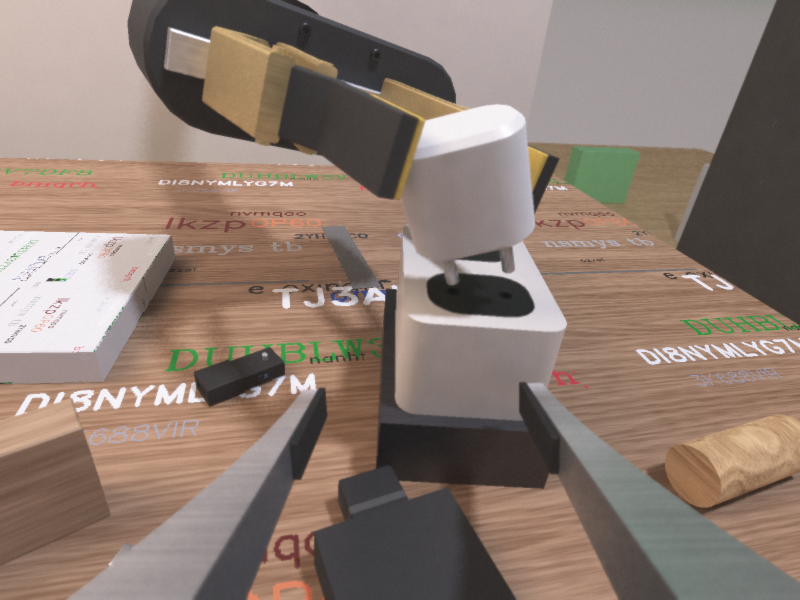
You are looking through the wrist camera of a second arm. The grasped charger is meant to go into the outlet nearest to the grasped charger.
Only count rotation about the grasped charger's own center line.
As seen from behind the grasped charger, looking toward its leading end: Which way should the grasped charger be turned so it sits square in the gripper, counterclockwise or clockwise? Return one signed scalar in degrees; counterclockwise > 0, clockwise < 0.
32
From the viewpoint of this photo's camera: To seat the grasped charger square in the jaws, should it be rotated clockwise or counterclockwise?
counterclockwise
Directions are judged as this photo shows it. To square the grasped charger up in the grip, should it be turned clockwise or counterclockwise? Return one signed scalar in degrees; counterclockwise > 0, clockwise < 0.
32
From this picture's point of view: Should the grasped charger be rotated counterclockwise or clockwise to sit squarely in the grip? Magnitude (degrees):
counterclockwise, 32°
